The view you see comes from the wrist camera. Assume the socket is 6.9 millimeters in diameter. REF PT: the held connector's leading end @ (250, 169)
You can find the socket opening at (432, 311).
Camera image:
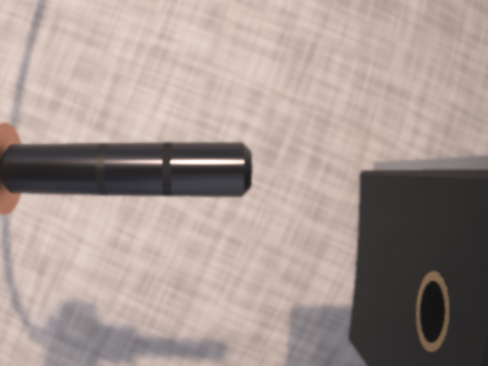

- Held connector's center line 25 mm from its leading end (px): (43, 168)
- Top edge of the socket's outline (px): (433, 280)
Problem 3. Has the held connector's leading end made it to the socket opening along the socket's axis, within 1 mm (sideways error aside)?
No
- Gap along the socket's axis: 21.3 mm
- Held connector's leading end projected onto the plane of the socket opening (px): (421, 169)
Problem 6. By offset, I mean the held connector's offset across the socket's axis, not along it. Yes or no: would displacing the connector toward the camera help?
Yes
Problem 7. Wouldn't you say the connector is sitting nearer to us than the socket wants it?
No
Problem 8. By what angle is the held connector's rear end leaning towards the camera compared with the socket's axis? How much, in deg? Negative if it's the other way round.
0
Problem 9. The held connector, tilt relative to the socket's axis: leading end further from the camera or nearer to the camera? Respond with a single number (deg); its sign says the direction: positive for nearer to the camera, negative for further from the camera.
0
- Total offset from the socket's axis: 16.5 mm
